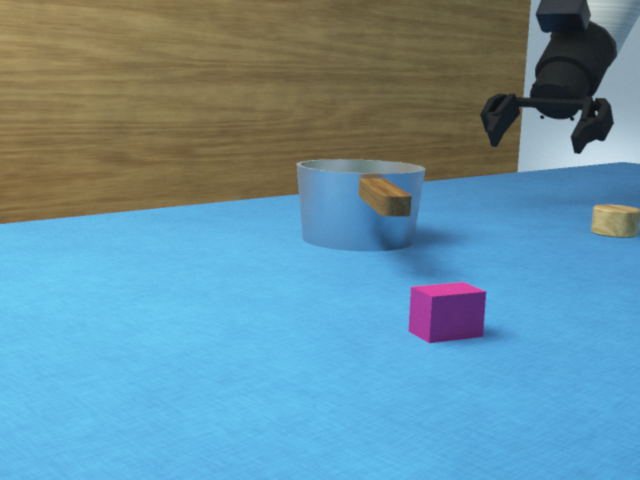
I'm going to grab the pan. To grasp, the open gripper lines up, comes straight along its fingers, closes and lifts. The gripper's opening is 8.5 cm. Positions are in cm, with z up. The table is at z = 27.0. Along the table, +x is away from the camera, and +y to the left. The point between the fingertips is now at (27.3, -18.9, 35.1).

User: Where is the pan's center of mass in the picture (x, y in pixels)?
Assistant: (360, 210)
